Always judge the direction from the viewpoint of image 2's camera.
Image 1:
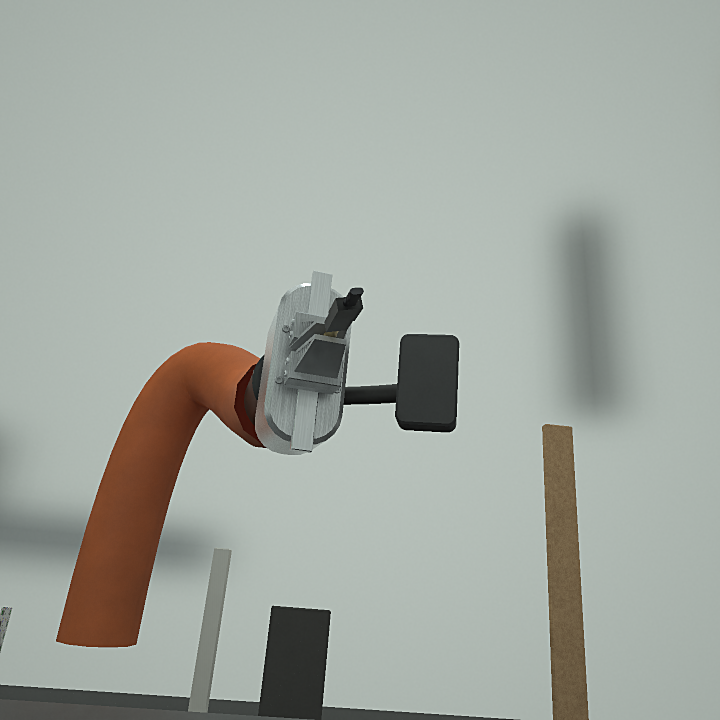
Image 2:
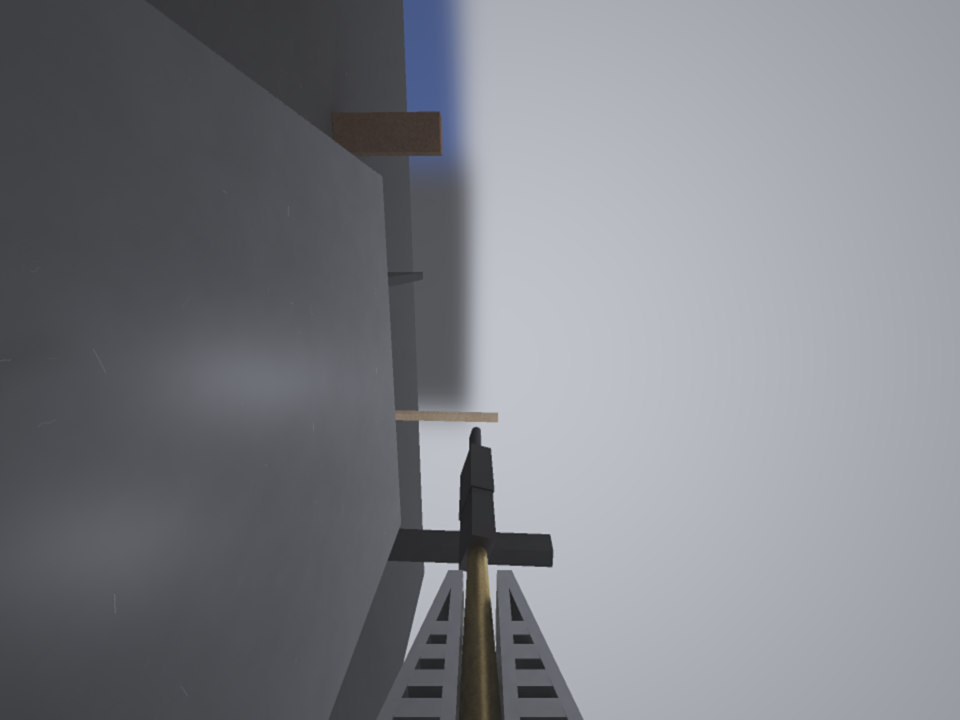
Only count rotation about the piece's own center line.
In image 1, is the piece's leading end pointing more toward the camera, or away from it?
Toward
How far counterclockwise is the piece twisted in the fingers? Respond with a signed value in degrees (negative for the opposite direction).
-17
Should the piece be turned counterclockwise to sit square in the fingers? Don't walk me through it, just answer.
Yes
